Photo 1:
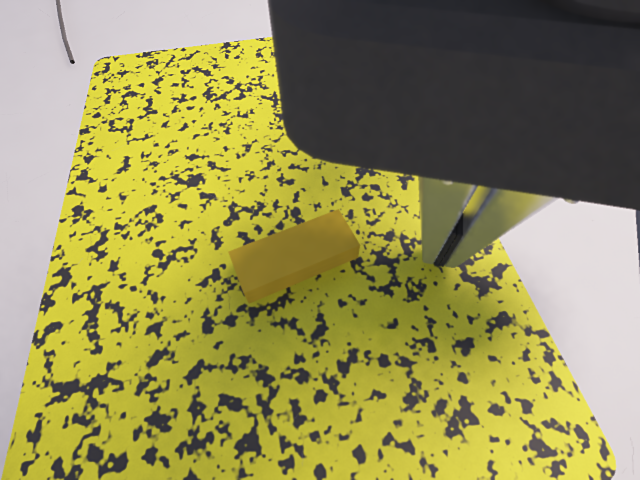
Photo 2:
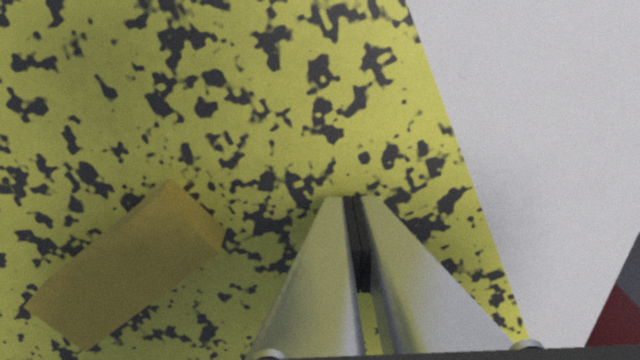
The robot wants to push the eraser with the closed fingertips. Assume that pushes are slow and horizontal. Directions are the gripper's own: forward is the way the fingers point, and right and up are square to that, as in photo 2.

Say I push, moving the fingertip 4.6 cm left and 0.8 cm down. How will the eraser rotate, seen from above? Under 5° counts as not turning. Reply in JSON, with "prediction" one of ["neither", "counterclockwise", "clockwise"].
{"prediction": "neither"}

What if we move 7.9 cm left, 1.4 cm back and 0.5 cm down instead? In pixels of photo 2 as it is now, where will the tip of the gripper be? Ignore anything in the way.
[64, 264]
